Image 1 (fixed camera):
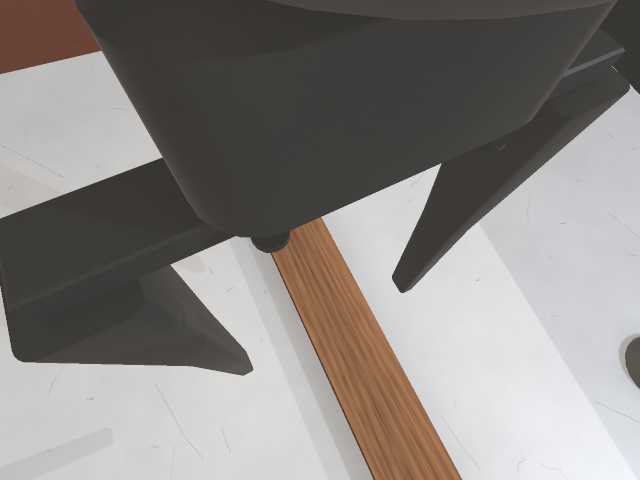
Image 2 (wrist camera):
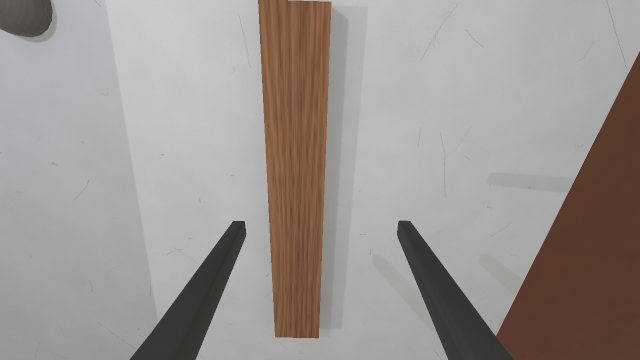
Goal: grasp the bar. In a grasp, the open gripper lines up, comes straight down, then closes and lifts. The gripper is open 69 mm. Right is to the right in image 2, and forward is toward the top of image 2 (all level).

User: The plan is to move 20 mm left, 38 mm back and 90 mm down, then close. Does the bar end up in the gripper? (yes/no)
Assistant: yes
